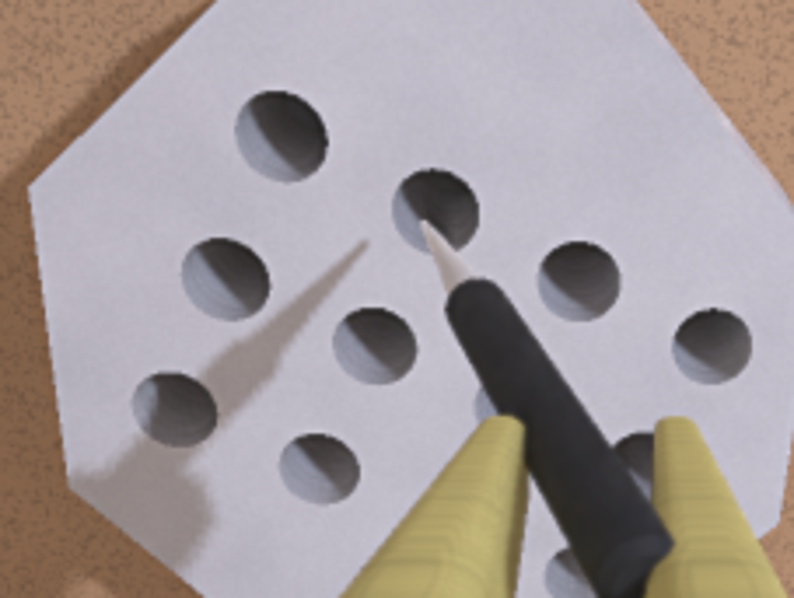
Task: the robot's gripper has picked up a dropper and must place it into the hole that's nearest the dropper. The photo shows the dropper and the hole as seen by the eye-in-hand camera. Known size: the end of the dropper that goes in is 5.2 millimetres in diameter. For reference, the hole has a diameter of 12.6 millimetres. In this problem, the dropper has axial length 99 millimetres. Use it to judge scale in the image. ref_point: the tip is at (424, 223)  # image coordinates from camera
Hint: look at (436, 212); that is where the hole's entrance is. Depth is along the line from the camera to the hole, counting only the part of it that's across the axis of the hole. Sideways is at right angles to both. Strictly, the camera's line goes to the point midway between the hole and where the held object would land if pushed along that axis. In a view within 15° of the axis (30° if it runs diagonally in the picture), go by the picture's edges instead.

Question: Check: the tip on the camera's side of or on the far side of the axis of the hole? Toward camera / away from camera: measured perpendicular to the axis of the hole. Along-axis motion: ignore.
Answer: camera's side
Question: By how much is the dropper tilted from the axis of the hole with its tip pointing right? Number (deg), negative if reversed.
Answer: -13
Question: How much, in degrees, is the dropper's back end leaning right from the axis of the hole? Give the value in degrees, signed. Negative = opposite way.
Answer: 13
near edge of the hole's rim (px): (449, 171)
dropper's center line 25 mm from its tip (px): (458, 279)
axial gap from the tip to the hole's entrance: 13 mm
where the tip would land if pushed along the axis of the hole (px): (433, 198)
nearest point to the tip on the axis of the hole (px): (427, 238)
